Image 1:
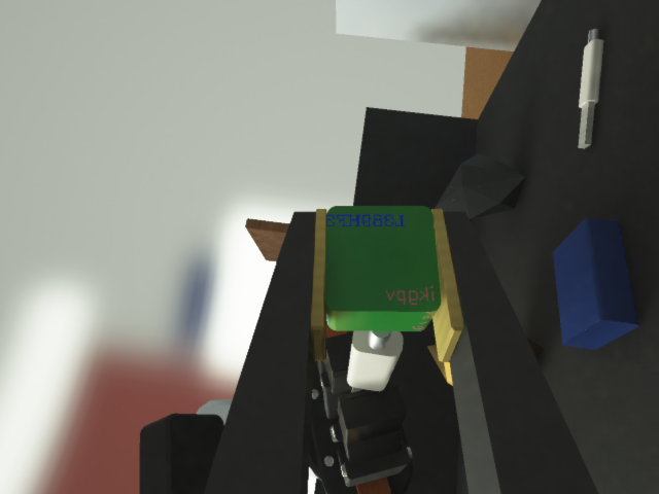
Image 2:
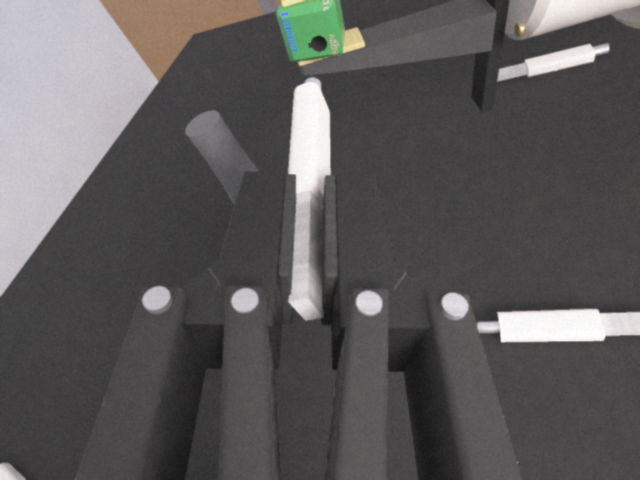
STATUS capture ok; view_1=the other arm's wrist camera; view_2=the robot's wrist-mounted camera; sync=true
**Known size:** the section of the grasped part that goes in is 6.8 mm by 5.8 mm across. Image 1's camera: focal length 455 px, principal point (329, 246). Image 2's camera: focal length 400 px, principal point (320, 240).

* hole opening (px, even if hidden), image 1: (390, 296)
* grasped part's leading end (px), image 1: (381, 327)
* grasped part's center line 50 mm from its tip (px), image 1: (367, 375)
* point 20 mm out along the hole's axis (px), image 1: (382, 321)
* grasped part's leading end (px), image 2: (312, 85)
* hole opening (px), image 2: (319, 43)
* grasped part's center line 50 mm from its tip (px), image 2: (309, 192)
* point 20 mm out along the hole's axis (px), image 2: (314, 74)
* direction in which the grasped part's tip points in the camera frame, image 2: [0.00, -0.80, 0.60]
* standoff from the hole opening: 25.9 mm
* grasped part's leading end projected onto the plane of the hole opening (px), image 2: (319, 44)
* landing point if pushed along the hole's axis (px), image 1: (391, 296)
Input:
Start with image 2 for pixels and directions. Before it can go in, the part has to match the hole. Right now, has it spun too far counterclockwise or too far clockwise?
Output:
counterclockwise
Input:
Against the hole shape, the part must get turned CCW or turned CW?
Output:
CW
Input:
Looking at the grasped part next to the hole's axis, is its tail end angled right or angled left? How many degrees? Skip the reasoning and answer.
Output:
right, 4.1°
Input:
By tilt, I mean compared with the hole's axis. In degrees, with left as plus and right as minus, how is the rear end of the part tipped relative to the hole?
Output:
-4.1°
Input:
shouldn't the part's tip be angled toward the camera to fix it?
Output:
yes
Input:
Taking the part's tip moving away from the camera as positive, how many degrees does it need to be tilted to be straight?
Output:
-2.9°
